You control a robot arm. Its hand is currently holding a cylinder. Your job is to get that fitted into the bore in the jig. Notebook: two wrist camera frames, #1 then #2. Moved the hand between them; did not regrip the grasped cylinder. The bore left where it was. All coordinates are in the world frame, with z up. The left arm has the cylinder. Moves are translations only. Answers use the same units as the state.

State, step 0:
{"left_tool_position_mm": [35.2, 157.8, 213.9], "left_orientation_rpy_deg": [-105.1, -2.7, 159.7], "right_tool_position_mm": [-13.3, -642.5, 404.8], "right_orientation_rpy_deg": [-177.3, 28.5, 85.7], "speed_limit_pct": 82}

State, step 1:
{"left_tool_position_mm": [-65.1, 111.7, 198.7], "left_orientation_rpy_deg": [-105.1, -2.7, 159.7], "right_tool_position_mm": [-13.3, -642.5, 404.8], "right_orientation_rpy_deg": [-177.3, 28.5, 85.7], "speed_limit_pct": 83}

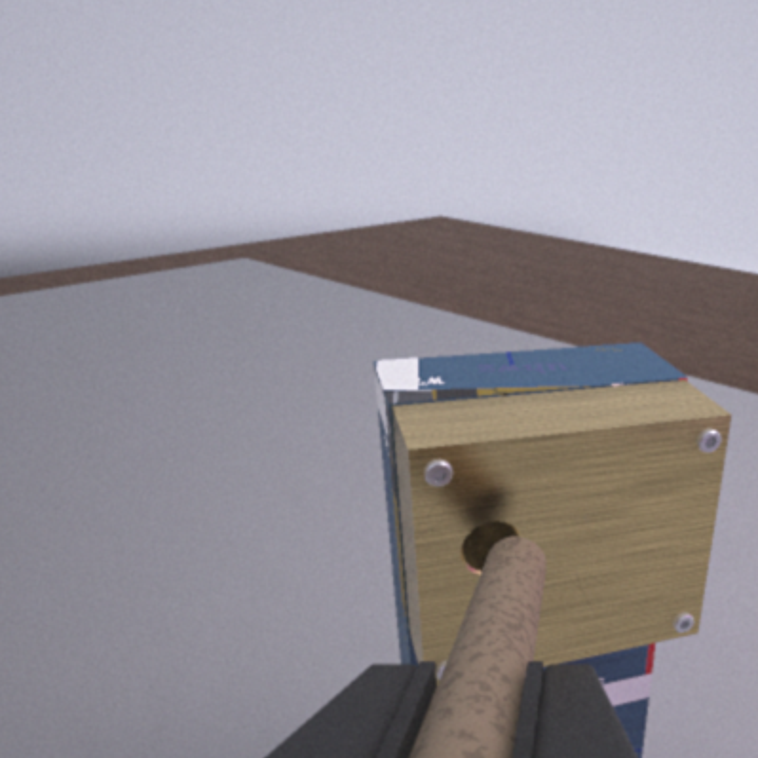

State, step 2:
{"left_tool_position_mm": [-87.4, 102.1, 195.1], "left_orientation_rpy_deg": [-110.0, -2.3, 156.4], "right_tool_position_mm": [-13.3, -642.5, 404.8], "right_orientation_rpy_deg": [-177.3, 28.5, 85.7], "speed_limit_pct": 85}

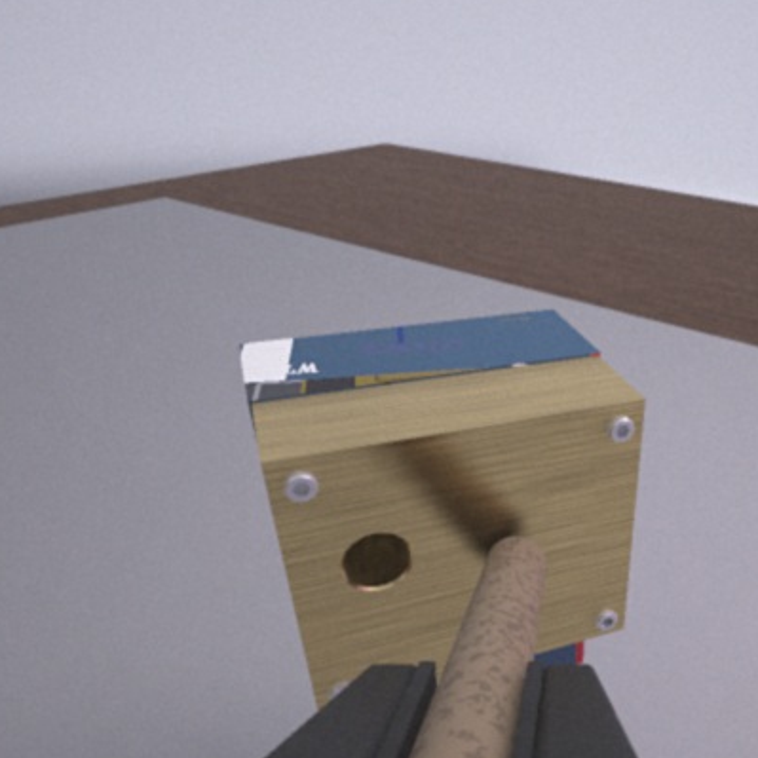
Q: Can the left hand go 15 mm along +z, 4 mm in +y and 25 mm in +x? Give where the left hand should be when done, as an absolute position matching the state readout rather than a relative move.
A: [-62.4, 106.1, 210.1]
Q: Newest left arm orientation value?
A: [-110.0, -2.3, 156.4]
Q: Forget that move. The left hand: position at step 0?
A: [35.2, 157.8, 213.9]
